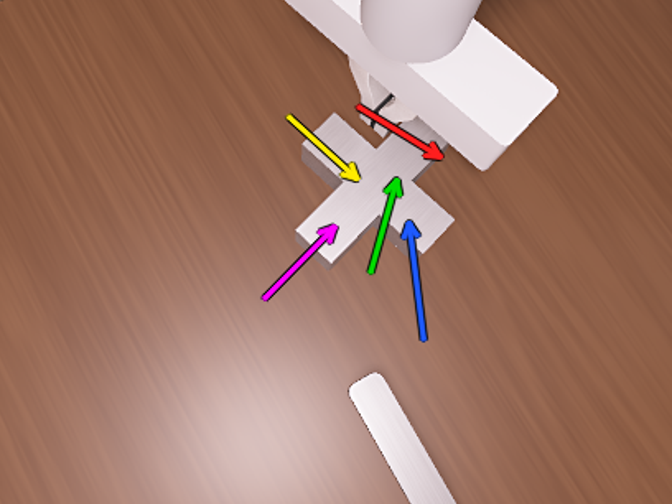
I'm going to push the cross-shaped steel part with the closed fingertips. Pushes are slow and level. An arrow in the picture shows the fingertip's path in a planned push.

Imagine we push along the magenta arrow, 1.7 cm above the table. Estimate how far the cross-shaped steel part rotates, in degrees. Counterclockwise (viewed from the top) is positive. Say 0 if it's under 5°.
0
